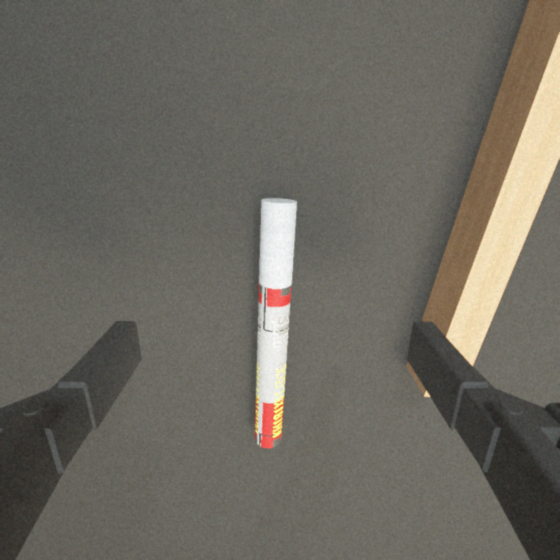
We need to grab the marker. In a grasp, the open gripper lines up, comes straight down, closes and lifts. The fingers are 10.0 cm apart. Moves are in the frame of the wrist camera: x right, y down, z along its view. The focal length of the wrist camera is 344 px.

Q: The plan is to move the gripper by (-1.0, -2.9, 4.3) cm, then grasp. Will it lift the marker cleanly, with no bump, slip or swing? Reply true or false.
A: true

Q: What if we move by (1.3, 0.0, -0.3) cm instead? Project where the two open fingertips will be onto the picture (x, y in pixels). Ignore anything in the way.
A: (172, 342) and (449, 342)
